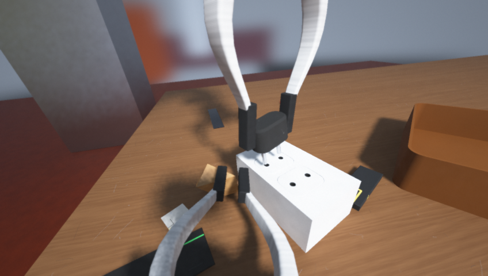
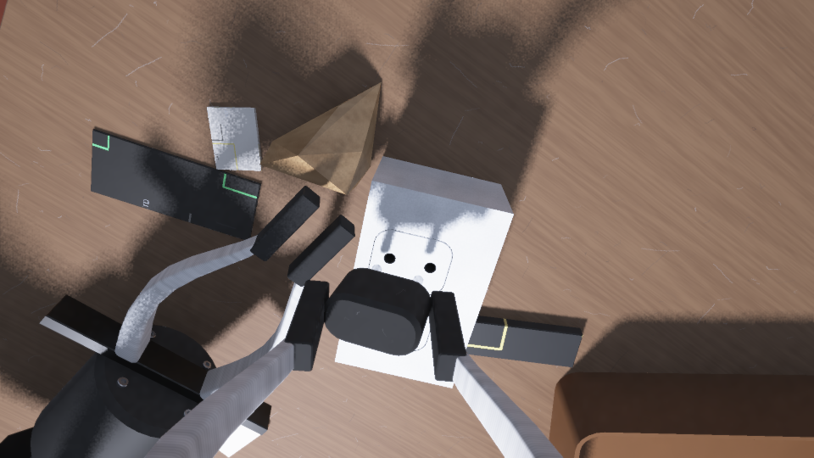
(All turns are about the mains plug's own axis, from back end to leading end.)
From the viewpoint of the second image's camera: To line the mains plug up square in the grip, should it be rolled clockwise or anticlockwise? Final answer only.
Anticlockwise
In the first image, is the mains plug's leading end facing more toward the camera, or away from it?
Away
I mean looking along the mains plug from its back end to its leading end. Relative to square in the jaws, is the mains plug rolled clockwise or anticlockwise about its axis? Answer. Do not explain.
Clockwise
